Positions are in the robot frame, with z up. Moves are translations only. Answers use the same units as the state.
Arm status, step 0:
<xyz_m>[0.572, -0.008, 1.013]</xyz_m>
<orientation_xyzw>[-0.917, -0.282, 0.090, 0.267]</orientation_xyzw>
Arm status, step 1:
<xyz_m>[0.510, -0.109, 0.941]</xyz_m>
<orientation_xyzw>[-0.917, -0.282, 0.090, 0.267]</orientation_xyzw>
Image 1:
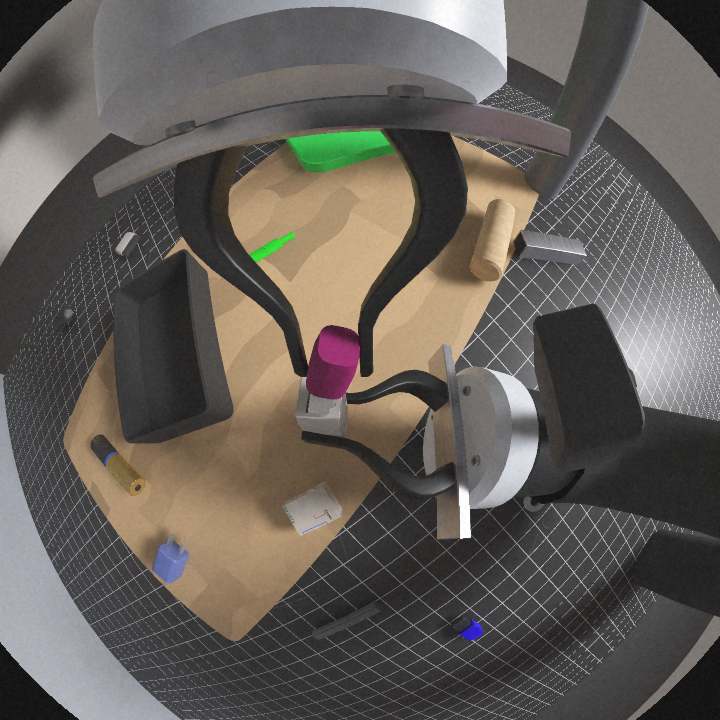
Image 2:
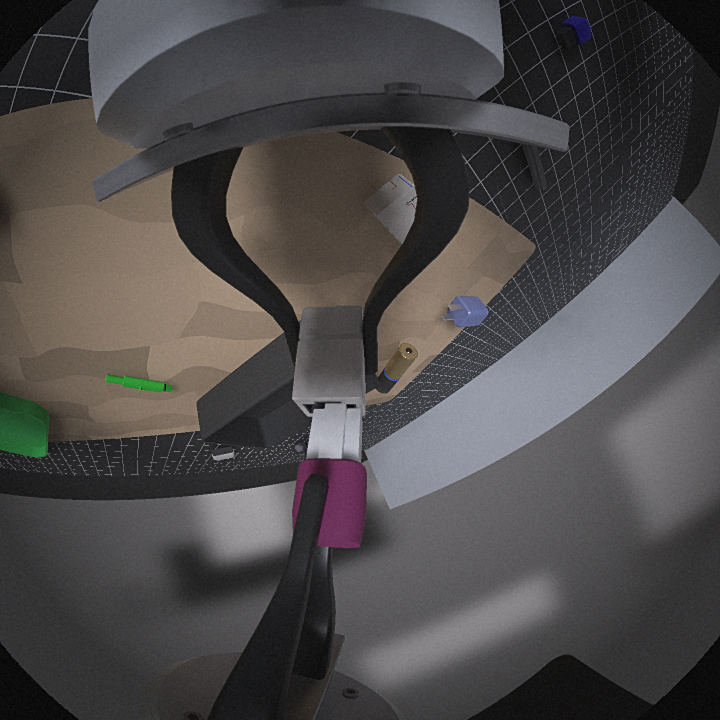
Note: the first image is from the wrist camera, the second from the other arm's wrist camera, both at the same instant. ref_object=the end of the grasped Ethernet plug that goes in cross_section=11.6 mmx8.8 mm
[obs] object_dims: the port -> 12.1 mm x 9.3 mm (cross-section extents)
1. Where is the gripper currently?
[0.510, -0.109, 0.941]
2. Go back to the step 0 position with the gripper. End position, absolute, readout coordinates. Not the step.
[0.572, -0.008, 1.013]
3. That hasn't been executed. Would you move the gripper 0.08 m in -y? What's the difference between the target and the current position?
[0.000, -0.080, 0.000]
